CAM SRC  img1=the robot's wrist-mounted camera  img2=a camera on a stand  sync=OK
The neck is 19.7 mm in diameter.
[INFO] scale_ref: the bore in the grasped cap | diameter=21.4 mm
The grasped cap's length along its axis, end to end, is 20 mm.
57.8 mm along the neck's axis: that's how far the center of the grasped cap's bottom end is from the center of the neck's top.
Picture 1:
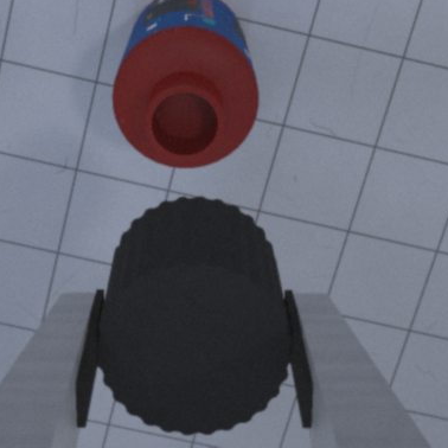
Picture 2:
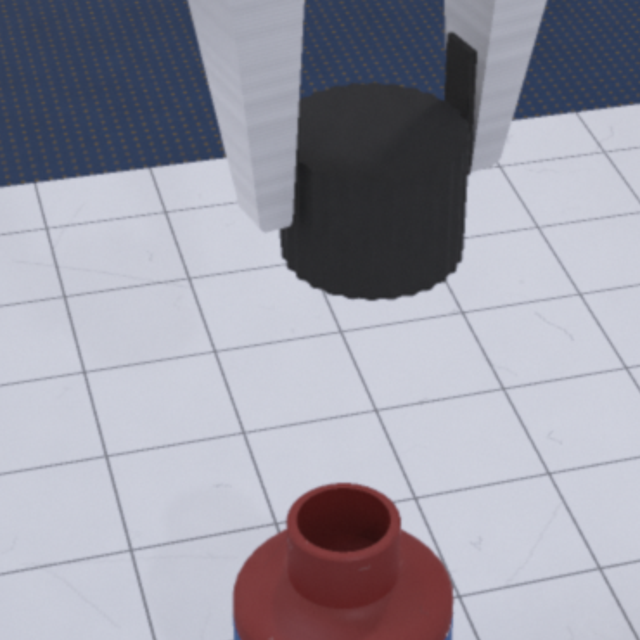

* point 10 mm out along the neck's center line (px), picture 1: [184, 139]
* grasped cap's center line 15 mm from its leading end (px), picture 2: [373, 160]

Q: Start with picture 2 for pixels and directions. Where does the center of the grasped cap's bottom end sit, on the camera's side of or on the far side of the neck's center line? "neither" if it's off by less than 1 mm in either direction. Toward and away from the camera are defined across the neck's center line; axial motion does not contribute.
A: camera's side

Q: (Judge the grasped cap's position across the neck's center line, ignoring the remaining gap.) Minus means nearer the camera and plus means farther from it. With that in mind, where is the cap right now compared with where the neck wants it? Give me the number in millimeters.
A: -2.4 mm
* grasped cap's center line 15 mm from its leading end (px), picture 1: [194, 329]
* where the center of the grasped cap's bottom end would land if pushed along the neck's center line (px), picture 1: [194, 140]
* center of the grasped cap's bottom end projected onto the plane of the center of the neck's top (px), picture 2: [367, 529]
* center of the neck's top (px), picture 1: [184, 124]

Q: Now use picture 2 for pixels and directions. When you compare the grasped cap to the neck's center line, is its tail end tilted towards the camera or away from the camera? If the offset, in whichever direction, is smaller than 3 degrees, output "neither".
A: neither
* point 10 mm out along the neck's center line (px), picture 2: [343, 475]
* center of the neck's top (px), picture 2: [343, 519]
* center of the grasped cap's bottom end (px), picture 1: [194, 272]
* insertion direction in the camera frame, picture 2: [-0.04, 0.76, 0.65]
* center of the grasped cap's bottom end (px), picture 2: [372, 247]

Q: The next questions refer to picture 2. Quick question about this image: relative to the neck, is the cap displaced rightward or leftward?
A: It's displaced rightward.

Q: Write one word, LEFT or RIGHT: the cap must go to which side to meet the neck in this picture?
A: LEFT

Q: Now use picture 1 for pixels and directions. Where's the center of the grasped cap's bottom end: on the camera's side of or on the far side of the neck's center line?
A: far side
